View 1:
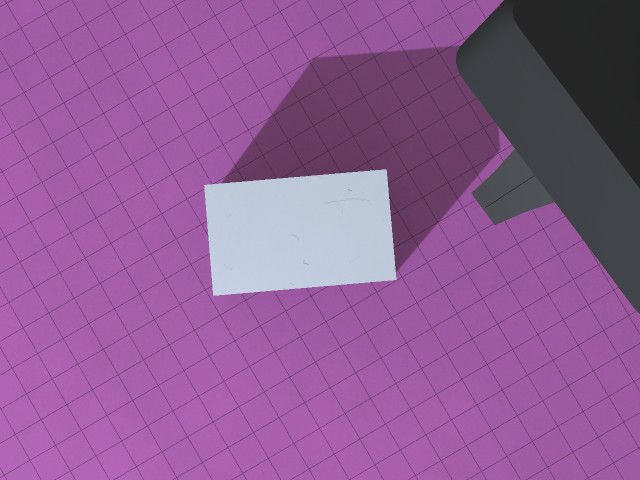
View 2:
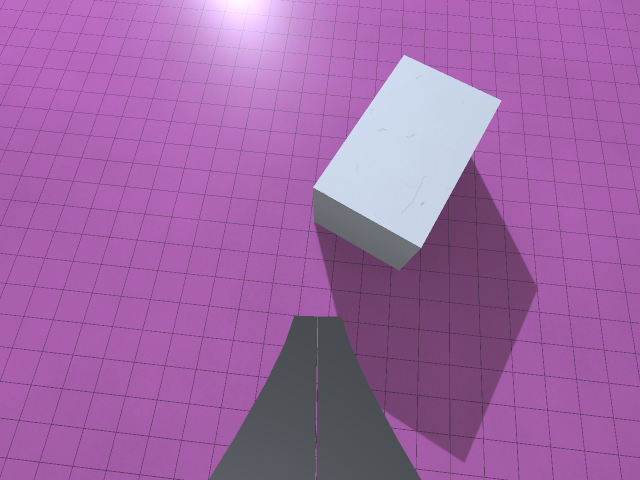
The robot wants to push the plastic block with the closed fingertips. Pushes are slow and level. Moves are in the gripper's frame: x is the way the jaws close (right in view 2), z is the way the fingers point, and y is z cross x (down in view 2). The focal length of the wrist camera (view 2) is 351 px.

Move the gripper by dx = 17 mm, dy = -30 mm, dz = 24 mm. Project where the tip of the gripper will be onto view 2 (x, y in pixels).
[377, 205]

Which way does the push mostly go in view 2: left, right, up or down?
up

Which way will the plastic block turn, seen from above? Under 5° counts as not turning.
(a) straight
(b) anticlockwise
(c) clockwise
a
